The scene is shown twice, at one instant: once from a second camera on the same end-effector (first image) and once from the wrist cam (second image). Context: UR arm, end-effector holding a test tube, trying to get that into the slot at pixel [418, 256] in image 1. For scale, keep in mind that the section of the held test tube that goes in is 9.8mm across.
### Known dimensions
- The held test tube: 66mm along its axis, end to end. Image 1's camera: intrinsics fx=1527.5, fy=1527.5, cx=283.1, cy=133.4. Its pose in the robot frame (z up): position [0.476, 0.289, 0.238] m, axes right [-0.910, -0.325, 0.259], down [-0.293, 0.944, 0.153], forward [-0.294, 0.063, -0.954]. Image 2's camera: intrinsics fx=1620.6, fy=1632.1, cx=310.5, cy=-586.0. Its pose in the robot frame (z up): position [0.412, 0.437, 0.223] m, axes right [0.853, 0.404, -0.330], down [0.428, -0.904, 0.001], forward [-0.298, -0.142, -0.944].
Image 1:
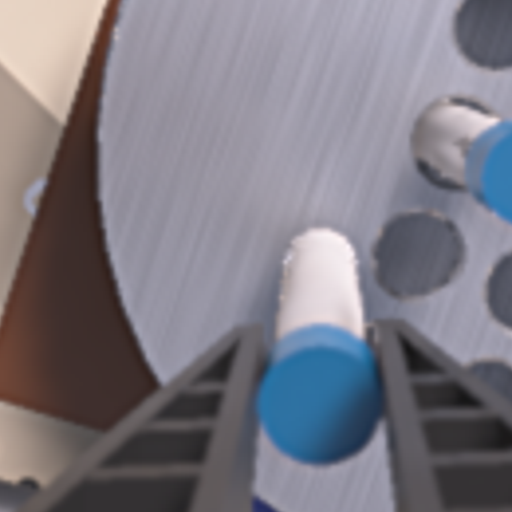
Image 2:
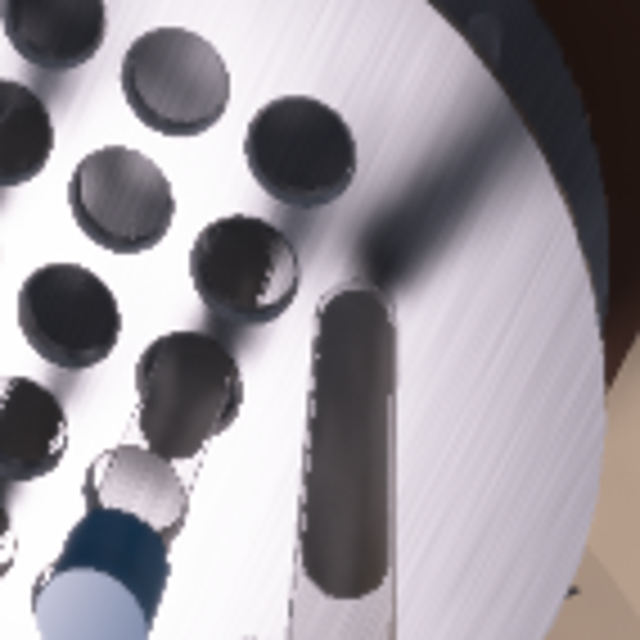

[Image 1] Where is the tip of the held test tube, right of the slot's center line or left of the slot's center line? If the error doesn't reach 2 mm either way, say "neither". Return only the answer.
Left

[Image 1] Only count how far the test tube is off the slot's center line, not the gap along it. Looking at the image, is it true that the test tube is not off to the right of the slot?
Yes

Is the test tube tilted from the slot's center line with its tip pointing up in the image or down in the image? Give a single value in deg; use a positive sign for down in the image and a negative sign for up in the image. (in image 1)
-1

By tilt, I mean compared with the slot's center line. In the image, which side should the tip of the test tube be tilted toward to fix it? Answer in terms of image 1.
Left

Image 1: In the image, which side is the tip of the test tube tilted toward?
Right
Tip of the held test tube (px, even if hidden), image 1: [320, 263]
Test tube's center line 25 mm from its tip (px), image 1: [320, 305]
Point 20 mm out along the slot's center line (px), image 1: [449, 284]
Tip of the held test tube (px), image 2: [356, 316]
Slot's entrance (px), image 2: [243, 269]
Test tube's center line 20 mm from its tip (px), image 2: [350, 434]
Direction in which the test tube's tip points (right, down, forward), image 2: [0.06, -0.07, 1.00]
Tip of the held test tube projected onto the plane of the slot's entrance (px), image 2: [361, 295]
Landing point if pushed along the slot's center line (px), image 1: [316, 258]
